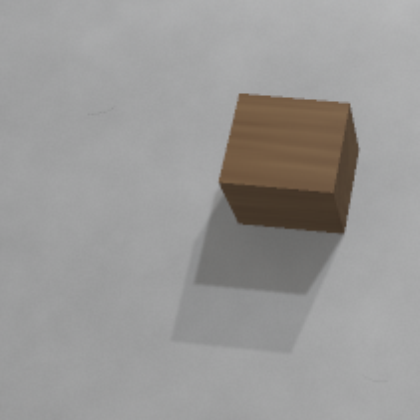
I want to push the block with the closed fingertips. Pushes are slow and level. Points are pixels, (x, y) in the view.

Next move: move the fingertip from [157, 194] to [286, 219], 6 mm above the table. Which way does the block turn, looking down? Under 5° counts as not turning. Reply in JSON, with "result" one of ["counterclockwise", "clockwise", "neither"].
{"result": "counterclockwise"}
